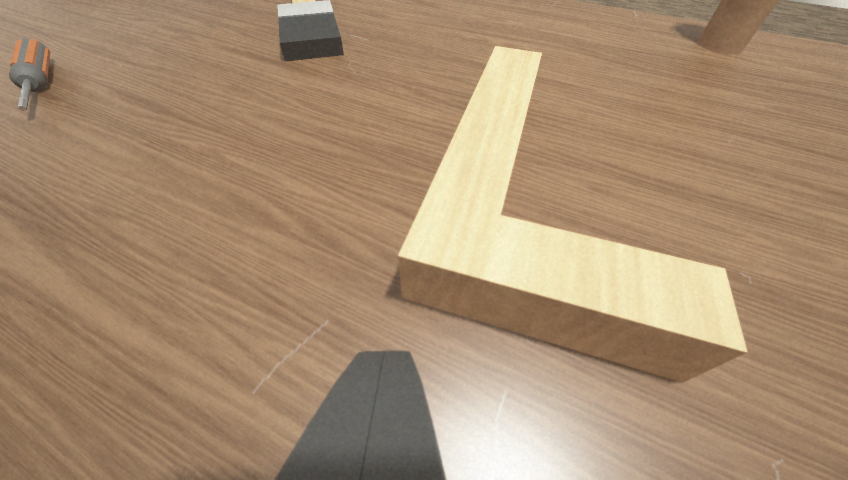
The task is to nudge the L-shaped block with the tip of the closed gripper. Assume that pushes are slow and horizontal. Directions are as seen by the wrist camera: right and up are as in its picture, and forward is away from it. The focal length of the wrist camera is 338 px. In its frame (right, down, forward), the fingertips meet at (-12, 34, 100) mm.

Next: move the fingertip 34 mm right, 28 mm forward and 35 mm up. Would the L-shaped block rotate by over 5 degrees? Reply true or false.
false
